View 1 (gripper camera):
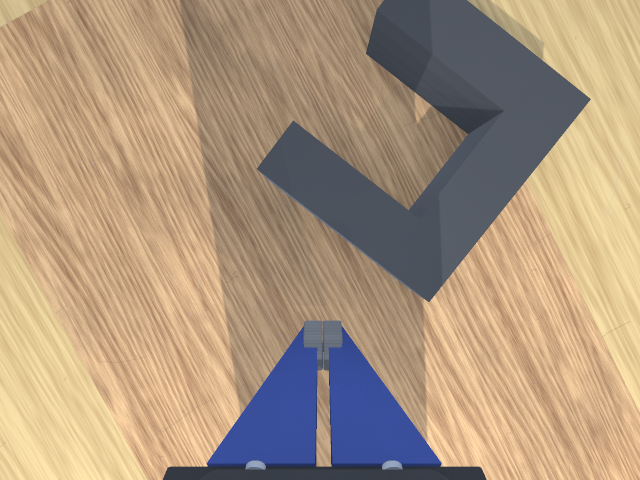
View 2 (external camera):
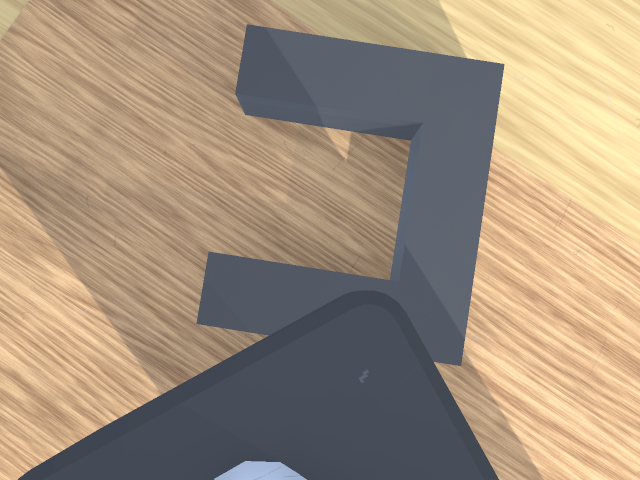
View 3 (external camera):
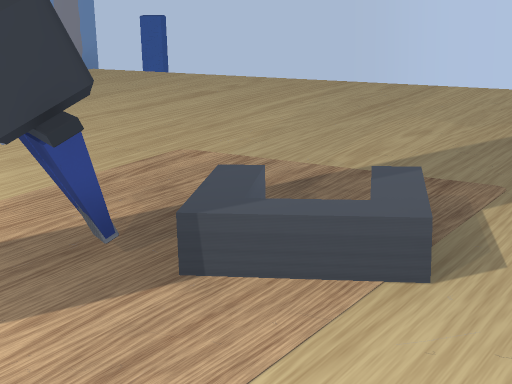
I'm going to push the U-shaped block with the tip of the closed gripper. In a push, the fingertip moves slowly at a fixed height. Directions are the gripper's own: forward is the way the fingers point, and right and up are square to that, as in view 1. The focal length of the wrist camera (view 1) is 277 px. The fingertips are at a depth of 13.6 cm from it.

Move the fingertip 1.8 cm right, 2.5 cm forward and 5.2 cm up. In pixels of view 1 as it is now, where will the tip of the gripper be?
(359, 207)

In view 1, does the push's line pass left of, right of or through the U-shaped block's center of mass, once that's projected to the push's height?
Left of it

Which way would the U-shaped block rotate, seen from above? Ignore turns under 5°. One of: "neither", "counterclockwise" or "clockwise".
clockwise
